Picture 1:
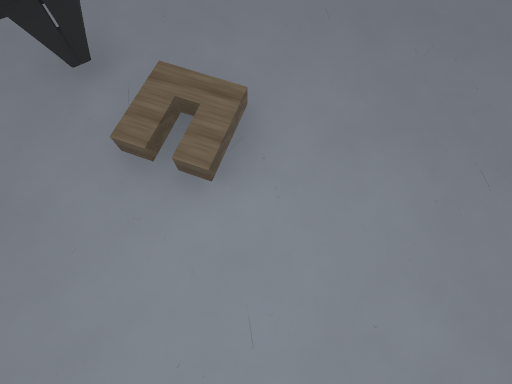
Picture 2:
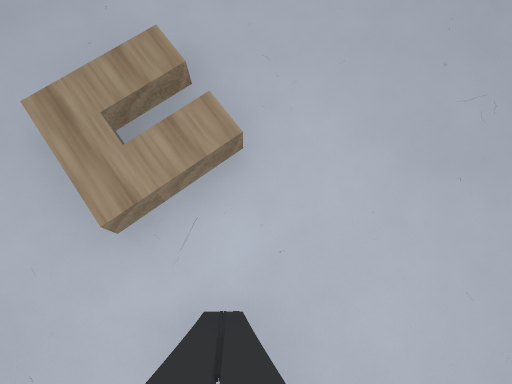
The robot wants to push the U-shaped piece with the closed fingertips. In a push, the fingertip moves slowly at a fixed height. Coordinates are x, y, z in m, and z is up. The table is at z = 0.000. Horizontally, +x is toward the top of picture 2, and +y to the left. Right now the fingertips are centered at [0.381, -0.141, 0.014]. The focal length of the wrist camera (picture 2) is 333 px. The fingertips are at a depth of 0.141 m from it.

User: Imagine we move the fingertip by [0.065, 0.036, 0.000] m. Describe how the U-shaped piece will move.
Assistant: It slides along with almost no turn.
